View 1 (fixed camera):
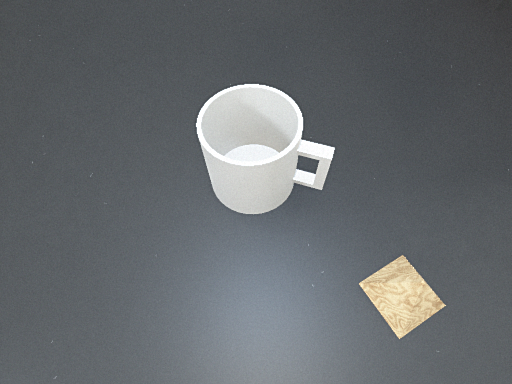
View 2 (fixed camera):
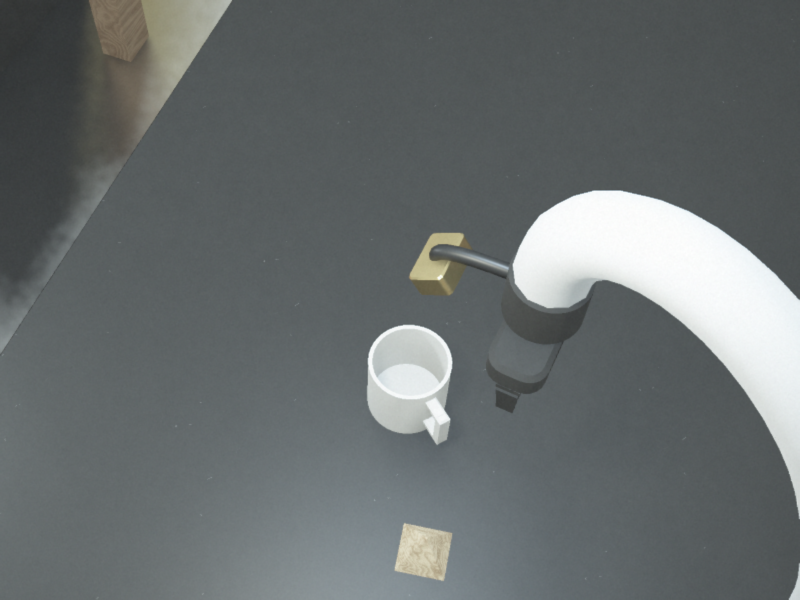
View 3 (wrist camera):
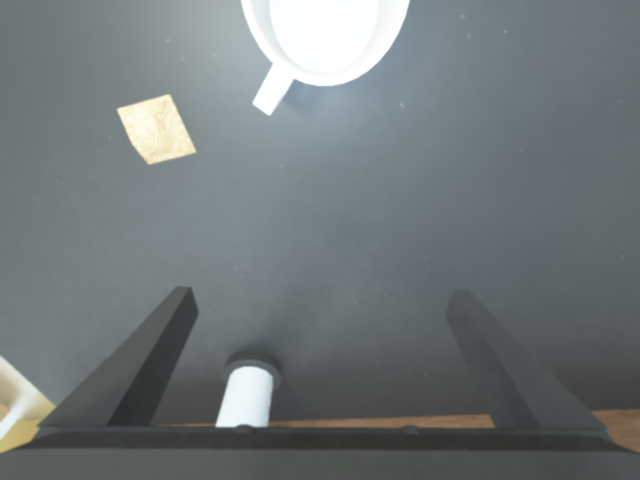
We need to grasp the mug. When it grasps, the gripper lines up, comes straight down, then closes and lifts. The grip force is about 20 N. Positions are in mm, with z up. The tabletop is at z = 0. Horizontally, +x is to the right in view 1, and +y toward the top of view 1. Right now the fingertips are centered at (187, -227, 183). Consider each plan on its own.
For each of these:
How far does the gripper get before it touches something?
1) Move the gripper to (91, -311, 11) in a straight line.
About 127 mm
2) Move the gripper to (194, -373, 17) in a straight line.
All the way
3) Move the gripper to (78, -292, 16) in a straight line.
About 135 mm
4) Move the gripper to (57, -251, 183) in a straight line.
All the way
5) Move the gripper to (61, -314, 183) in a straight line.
All the way
